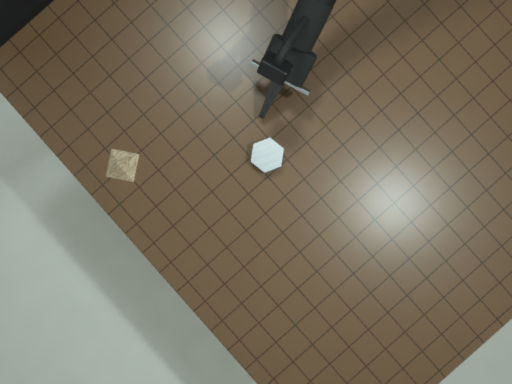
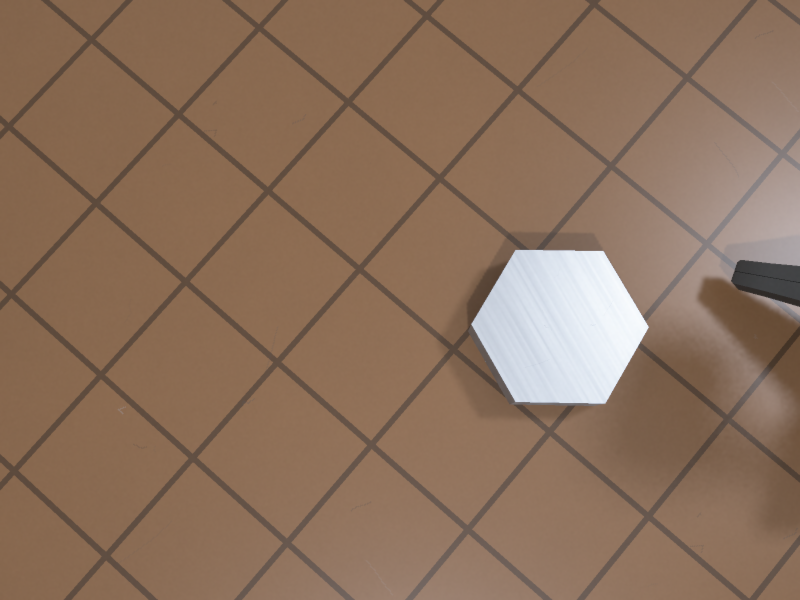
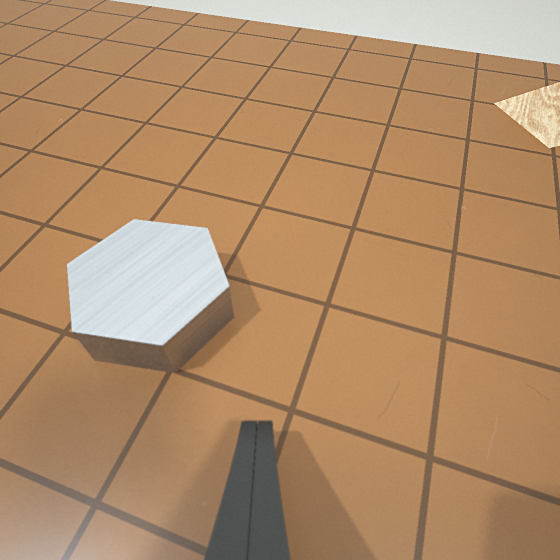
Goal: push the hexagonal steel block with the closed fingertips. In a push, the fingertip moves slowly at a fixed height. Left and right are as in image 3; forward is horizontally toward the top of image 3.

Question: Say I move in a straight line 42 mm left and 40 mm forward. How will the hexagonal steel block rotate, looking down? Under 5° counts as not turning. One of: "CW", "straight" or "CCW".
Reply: CW

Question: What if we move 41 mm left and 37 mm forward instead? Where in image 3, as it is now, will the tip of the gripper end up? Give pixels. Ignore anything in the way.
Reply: (140, 318)

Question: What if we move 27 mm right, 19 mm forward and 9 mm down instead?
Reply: (343, 377)

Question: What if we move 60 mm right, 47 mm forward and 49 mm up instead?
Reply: (486, 182)
